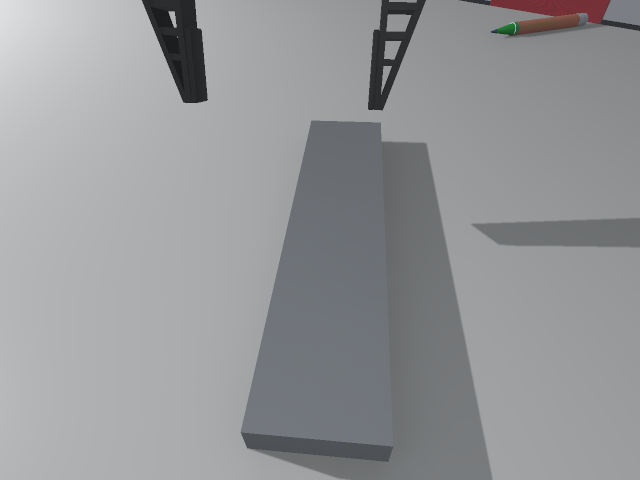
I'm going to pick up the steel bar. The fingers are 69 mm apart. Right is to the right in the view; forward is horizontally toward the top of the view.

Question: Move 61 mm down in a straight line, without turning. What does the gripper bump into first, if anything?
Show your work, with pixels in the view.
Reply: Path of the gripper's tip: (283, 105) to (293, 218)
Height above the table: 58 mm to -4 mm
After 43 mm, a finger hits the steel bar at (366, 190).
Answer: The steel bar
